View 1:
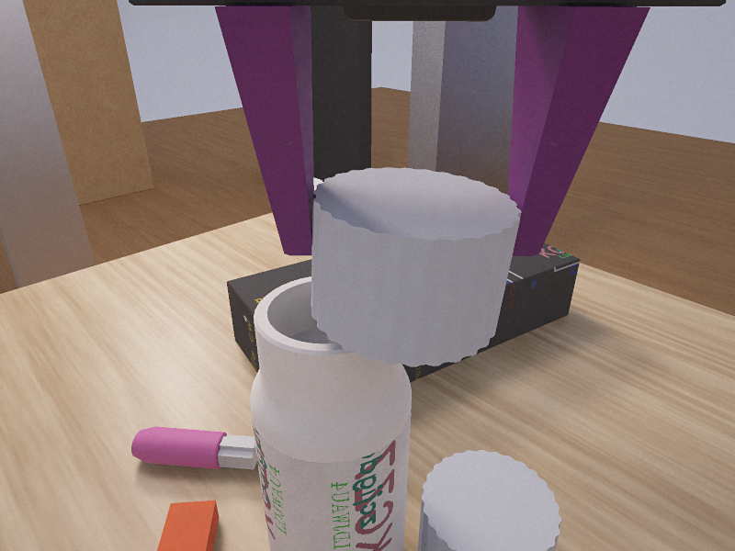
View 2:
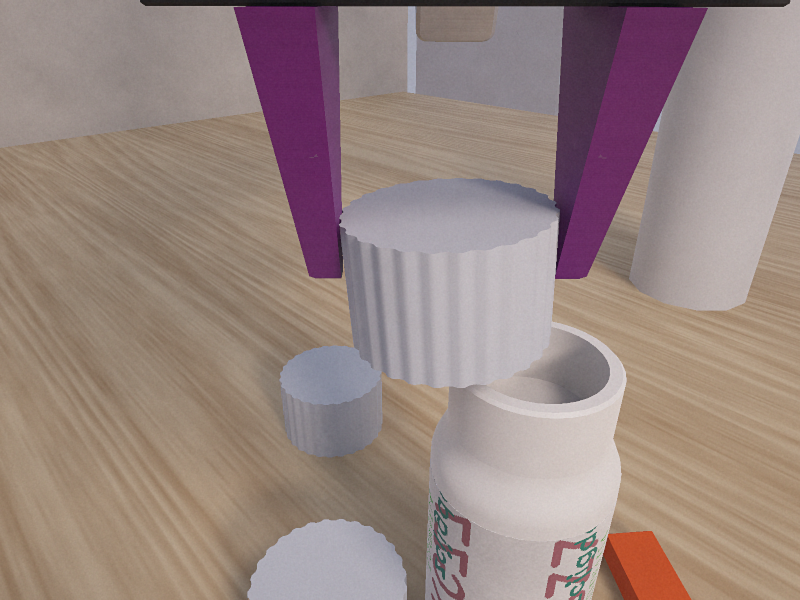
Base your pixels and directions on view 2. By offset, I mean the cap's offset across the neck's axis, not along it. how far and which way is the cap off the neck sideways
19.9 mm left

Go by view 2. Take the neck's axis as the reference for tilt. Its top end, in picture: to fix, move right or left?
right

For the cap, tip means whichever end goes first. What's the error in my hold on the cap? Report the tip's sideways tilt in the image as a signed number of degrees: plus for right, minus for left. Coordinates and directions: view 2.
4°

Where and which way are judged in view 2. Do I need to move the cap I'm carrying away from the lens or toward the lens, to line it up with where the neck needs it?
I need to move it toward the lens.
